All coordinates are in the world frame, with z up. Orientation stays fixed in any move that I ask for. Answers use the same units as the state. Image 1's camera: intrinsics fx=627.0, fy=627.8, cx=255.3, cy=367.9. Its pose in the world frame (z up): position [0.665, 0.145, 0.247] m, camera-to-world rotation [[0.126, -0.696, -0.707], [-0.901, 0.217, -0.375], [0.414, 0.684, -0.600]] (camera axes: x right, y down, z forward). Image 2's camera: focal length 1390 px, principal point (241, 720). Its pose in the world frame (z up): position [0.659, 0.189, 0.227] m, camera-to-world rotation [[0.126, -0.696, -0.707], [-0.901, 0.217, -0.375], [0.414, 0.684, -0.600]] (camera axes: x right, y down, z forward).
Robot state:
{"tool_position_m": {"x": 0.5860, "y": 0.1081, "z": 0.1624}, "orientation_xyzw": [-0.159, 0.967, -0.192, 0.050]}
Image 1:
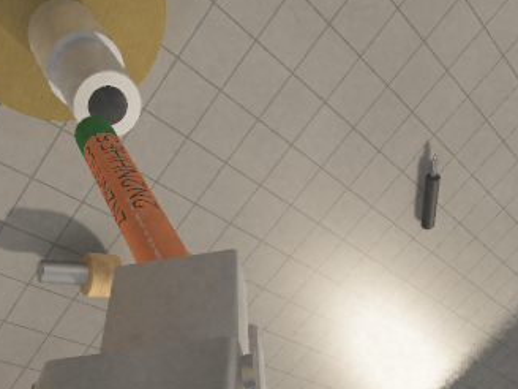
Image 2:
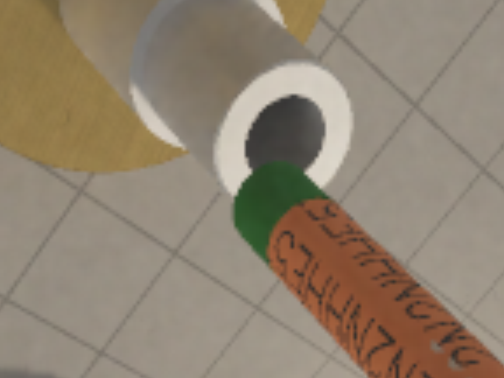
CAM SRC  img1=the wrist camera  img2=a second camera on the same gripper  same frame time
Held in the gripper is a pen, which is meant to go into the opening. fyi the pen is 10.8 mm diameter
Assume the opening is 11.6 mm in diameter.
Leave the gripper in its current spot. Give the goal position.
{"x": 0.5860, "y": 0.1081, "z": 0.1624}

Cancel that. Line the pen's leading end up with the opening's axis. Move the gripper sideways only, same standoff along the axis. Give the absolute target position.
{"x": 0.5886, "y": 0.1011, "z": 0.1624}
